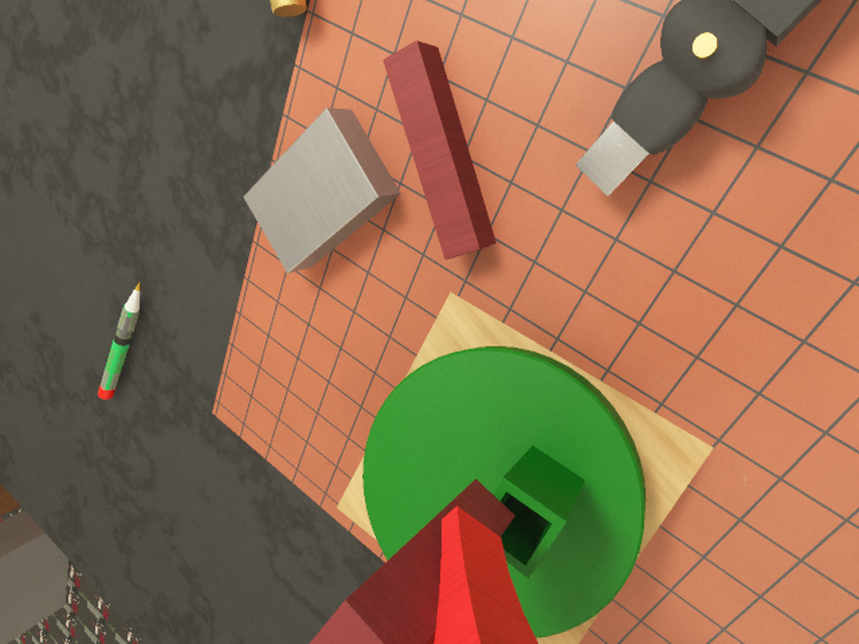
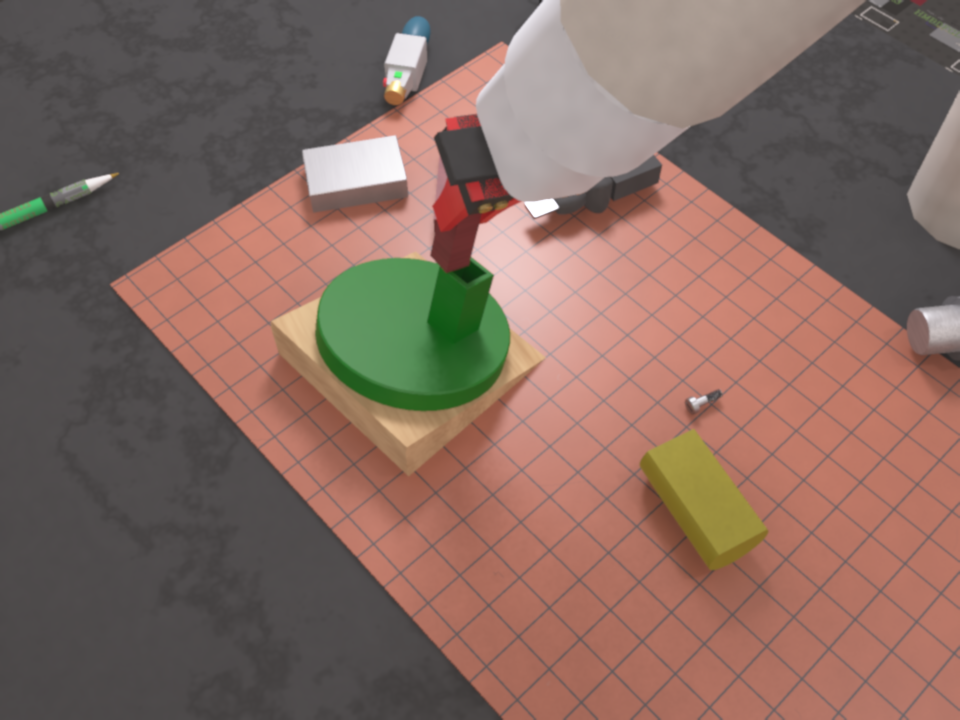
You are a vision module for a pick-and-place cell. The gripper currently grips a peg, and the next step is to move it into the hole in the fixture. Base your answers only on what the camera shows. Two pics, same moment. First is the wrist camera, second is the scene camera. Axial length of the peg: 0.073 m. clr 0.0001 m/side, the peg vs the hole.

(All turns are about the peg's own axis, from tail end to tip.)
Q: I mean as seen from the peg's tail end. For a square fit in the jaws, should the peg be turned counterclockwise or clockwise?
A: Clockwise
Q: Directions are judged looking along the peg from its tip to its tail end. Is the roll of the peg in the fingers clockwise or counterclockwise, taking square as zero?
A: Clockwise
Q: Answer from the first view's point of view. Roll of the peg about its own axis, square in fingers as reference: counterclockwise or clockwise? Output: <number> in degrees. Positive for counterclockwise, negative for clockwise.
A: 7
